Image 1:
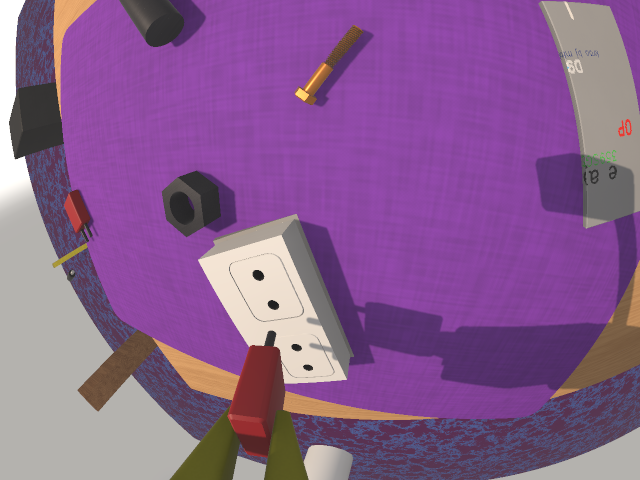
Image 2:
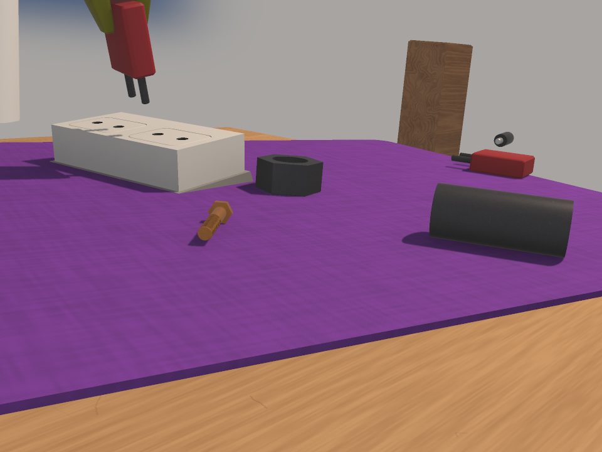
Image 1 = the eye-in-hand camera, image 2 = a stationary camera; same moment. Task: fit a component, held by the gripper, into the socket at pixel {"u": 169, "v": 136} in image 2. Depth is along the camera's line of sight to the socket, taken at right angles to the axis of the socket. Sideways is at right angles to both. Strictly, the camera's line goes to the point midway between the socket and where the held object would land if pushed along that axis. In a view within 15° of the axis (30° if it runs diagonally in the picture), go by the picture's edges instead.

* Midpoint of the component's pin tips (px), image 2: (139, 99)
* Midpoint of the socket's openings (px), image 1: (265, 290)
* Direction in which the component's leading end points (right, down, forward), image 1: [0.01, -0.35, 0.94]
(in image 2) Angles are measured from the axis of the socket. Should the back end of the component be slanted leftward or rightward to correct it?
It should be slanted rightward.
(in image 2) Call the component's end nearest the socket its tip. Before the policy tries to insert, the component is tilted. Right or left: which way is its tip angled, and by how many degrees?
Right, 7.2 degrees
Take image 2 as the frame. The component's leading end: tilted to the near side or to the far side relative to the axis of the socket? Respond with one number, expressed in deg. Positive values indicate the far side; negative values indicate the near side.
6.5
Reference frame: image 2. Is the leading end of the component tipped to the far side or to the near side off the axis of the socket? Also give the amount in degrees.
Far side, 6.5°
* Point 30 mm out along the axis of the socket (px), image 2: (167, 81)
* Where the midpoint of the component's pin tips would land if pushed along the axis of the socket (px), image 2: (140, 130)
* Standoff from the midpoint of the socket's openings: 0.0176 m
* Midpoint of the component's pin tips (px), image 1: (273, 347)
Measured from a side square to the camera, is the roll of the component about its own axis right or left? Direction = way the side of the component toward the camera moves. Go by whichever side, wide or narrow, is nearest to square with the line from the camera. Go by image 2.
Right
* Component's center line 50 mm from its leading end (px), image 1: (255, 432)
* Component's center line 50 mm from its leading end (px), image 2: (121, 9)
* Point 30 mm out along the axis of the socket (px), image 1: (242, 328)
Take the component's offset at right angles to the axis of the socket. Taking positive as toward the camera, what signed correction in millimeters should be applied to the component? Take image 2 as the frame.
+17.5 mm
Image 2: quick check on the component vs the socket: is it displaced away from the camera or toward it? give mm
away from the camera, 17.5 mm
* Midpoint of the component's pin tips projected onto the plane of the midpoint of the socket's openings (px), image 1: (283, 324)
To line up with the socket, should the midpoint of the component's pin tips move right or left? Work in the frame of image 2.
Right
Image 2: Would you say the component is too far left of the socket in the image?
Yes
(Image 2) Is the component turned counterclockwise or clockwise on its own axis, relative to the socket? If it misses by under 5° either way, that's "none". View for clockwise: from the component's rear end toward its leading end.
Clockwise
